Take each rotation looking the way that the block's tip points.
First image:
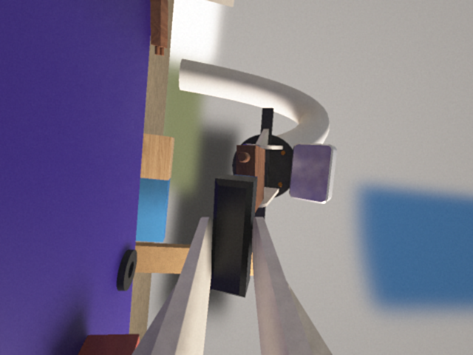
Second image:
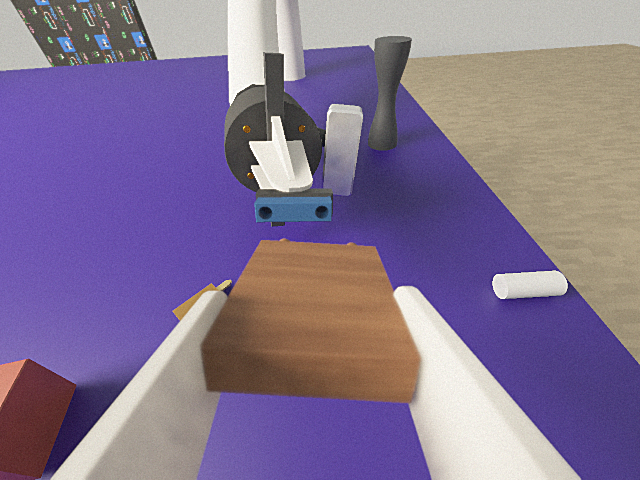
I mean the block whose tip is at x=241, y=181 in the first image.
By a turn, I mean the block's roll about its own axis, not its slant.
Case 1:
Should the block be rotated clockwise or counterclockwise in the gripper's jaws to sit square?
counterclockwise
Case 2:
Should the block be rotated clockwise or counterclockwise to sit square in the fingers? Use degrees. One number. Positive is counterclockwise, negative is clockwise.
3
